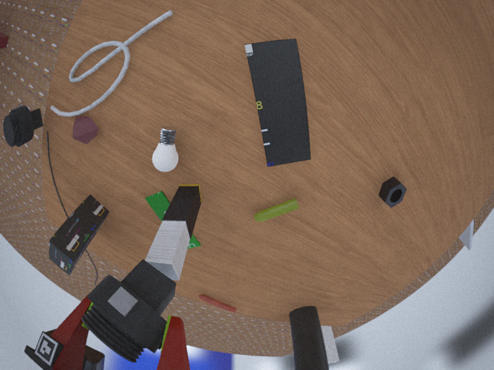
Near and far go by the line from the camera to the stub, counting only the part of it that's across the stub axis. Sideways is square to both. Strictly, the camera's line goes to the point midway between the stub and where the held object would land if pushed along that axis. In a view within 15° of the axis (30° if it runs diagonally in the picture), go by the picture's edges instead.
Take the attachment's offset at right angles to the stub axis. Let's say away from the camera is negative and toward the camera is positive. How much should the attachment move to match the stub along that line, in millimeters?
-5 mm
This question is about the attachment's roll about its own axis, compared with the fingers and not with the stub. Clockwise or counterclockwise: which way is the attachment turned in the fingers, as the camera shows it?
clockwise
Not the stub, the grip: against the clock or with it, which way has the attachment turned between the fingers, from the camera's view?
with
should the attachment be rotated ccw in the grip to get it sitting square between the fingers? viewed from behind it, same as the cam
yes
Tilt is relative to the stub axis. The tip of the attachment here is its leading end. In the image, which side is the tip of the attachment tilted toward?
Right
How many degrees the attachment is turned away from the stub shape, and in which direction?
21° clockwise
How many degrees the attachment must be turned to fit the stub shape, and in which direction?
21° counterclockwise
